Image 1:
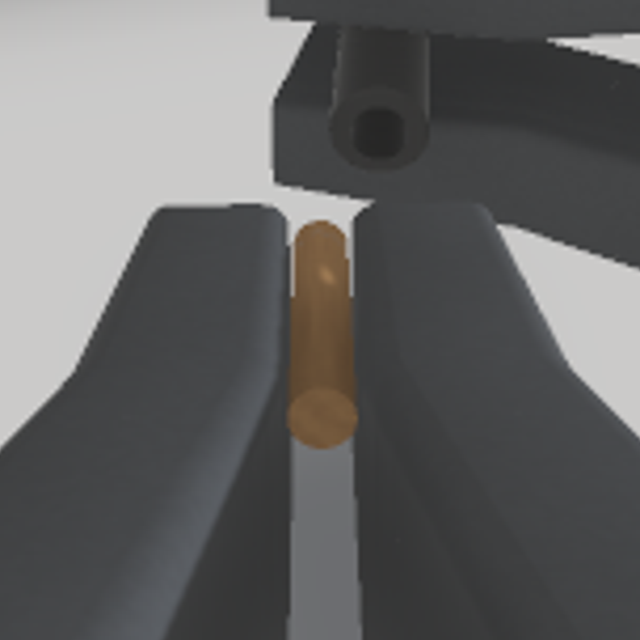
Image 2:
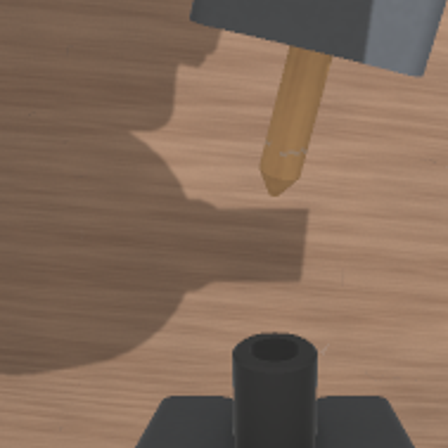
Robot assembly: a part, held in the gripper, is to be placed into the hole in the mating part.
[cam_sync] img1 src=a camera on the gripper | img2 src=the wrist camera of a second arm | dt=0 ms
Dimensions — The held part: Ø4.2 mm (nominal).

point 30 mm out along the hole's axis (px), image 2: x=274, y=53
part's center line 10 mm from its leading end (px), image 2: x=298, y=101
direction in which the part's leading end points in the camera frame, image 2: [-0.24, 0.87, 0.43]

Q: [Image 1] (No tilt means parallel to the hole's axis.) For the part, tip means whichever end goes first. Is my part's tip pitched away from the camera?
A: Yes.

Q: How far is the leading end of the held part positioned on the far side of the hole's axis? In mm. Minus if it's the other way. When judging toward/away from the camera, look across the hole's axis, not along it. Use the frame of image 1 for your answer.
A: 0.5
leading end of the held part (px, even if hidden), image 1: x=320, y=234

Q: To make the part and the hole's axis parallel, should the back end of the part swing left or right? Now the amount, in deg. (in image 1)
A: left, 3°

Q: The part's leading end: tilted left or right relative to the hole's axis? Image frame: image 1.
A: left
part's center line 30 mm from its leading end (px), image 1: x=322, y=410
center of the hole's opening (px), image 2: x=274, y=349
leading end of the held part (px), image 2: x=273, y=194
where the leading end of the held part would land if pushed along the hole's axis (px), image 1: x=331, y=134
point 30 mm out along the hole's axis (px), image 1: x=366, y=353
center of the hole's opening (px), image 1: x=379, y=133
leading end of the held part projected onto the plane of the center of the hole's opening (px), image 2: x=273, y=331
